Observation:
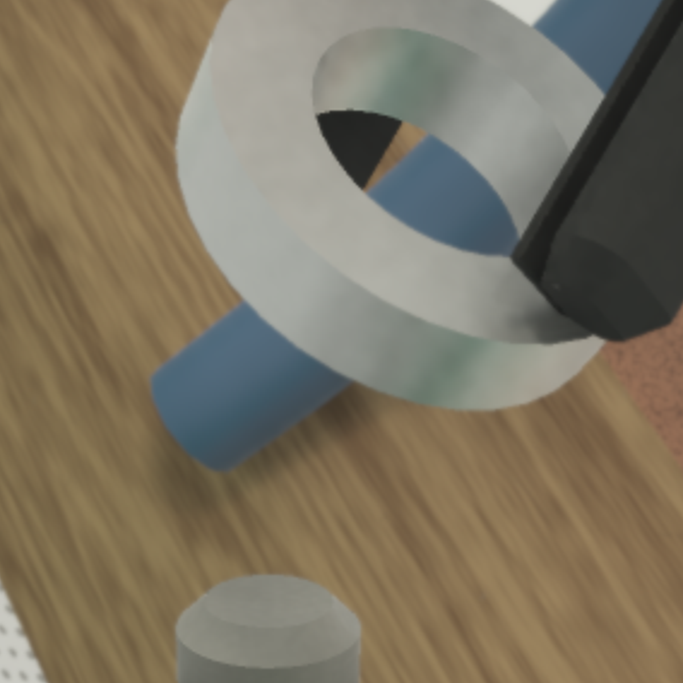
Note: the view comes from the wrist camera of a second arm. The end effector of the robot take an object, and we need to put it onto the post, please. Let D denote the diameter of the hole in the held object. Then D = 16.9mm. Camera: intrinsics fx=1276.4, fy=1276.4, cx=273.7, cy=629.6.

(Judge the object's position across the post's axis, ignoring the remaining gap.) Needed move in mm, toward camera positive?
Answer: -0.8 mm

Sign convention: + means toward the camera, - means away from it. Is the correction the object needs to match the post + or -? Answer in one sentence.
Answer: The correction is -.

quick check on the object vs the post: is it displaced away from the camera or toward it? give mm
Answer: toward the camera, 0.8 mm

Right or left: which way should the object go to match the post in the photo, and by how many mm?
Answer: Left, 7.9 mm

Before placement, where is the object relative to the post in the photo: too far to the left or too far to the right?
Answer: It's too far to the right.

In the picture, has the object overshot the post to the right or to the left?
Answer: It has overshot to the right.

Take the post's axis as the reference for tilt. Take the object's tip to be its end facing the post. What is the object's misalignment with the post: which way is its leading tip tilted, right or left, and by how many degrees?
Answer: Left, 22 degrees

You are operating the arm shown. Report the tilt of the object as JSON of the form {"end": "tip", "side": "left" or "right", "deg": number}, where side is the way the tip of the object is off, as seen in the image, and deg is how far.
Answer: {"end": "tip", "side": "left", "deg": 22}

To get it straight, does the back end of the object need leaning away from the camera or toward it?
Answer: Away from the camera

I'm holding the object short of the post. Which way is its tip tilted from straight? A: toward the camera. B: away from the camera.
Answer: B

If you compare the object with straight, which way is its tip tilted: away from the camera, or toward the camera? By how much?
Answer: Away from the camera, 36 degrees
